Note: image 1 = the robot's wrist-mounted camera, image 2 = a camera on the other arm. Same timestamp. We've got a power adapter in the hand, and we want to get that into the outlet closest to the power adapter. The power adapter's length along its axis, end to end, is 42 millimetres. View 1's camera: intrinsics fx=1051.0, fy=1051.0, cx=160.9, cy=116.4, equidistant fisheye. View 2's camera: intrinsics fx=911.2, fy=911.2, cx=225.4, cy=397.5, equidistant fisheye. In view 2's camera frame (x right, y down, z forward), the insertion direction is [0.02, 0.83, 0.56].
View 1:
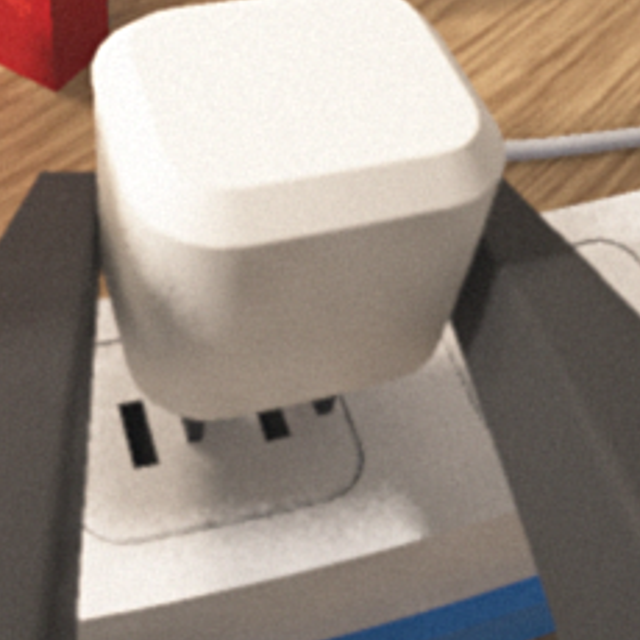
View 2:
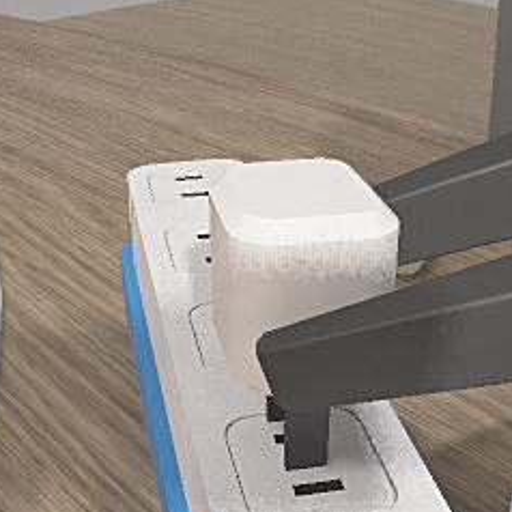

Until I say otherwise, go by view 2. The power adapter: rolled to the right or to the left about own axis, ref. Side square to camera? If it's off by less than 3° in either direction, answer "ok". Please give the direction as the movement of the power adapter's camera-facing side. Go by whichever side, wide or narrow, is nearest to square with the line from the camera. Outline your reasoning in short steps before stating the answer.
Across its leading end, its midline runs from (275, 444) to (315, 439)
Square to the camera, that would run from (275, 441) to (315, 442)
So it's rolled about 15° to the right
Answer: Right
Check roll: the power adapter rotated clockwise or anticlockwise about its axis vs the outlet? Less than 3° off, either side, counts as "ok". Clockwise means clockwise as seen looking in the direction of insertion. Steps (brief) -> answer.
Across its leading end, its midline runs from (275, 444) to (315, 439)
Matched to the outlet, that would run from (275, 444) to (315, 439)
So it's rolled about 0°
Answer: ok
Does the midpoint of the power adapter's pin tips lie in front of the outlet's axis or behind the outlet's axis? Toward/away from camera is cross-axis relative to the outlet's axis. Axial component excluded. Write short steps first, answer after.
View 2: leading end at (295, 442), outlet at (307, 461)
View 1: leading end at (251, 403), outlet at (203, 420)
Let g be the gap along the axis, d the offset away from view 2's camera, and s the offset to the right in view 2
s ≈ -2.0 mm
In view 2 it looks 2.9 mm out along the axis: 0.79 g + 0.61 d + 0.01 s = 2.9
In view 1 it looks 4.4 mm across the axis (right is positive): 1.0 d + 0.07 s = 4.4
Solving: g = 0.2 mm, d = 4.5 mm
Answer: Behind
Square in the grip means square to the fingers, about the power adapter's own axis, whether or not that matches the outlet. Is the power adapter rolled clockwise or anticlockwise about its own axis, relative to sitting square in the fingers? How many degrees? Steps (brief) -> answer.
Across its leading end, its midline runs from (275, 444) to (315, 439)
Square in the fingers, that would run from (275, 442) to (315, 442)
So it's rolled about 13° anticlockwise
Answer: 13° anticlockwise
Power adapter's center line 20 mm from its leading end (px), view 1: (271, 277)
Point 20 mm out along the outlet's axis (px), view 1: (215, 296)
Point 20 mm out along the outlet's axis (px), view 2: (311, 346)
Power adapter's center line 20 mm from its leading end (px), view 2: (298, 329)
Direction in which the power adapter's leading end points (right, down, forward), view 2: [0.02, 0.83, 0.56]
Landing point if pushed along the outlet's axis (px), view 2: (295, 443)
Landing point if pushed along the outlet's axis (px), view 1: (251, 404)
